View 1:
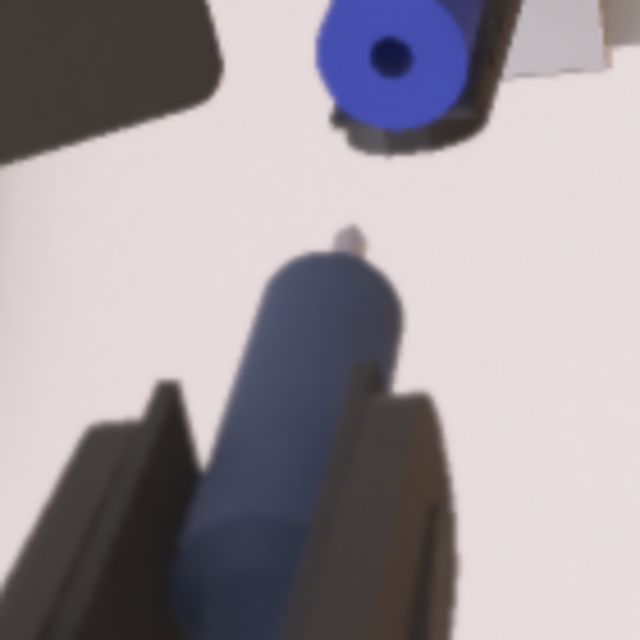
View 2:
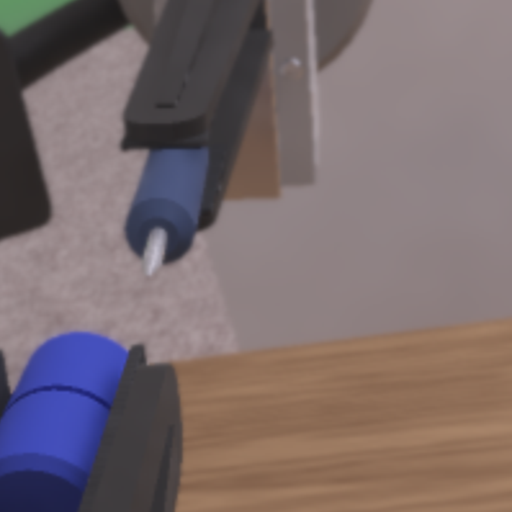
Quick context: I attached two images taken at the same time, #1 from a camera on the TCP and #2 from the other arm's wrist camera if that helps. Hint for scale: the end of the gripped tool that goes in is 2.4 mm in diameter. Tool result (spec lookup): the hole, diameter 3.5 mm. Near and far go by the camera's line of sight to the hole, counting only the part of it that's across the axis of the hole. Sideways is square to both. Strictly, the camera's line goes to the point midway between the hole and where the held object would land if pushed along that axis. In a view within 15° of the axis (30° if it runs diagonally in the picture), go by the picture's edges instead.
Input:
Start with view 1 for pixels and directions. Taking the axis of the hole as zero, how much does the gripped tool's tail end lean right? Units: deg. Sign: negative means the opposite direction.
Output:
1
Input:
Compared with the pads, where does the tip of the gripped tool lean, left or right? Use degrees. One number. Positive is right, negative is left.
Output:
-2
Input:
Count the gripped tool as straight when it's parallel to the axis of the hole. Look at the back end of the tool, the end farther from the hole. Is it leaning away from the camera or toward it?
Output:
Toward it
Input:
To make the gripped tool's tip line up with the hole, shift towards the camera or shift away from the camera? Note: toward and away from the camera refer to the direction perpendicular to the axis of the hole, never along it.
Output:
Towards
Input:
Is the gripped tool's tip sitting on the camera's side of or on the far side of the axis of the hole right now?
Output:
Far side
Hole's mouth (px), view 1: (391, 58)
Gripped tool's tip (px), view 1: (355, 225)
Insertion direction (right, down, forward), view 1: [-0.06, -0.50, 0.87]
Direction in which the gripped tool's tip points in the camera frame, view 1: [-0.09, -0.45, 0.89]
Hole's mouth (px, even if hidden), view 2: (85, 386)
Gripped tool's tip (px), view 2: (148, 276)
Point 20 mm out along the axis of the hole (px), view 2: (115, 303)
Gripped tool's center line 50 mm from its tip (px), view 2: (178, 160)
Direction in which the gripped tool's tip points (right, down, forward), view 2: [0.07, 0.44, -0.89]
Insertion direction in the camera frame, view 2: [0.03, 0.48, -0.88]
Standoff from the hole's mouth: 27.0 mm
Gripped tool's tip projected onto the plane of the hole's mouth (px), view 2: (113, 383)
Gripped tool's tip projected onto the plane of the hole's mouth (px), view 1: (395, 91)
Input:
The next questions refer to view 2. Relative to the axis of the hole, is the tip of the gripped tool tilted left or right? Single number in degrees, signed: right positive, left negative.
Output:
1
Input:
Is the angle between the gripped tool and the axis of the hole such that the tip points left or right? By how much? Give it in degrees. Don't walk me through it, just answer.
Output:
Right, 1°
